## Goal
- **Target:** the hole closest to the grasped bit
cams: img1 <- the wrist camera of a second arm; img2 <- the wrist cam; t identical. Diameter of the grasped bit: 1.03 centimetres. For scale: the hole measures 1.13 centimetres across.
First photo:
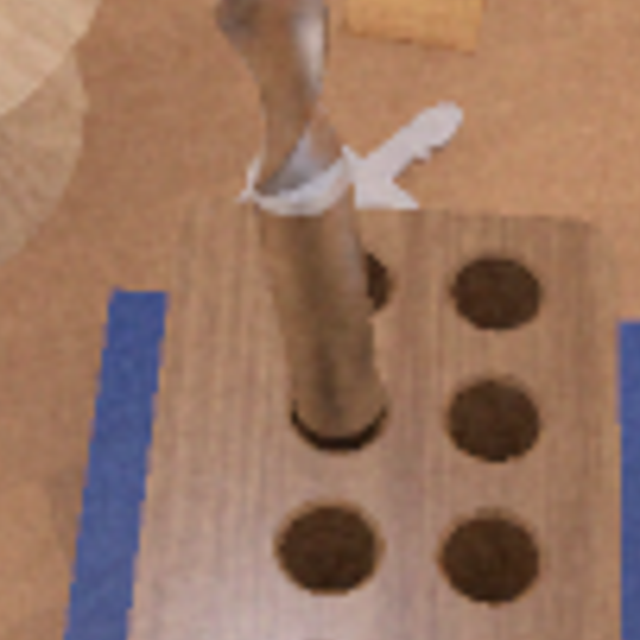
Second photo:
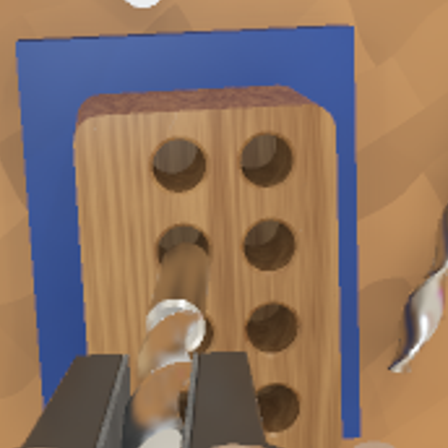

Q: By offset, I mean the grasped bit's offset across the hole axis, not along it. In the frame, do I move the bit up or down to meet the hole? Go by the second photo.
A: up

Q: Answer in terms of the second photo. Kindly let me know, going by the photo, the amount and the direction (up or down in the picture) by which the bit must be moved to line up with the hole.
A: Up, 1.8 mm

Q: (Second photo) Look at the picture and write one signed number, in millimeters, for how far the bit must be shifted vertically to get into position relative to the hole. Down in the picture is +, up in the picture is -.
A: -1.8 mm

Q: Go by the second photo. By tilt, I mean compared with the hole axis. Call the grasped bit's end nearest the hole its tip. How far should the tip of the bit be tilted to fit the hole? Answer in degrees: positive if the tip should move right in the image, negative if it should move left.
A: -7°

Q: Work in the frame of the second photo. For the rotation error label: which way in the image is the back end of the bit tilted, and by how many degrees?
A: Left, 7°

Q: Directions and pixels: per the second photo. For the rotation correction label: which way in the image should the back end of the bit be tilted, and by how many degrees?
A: Right, 7°
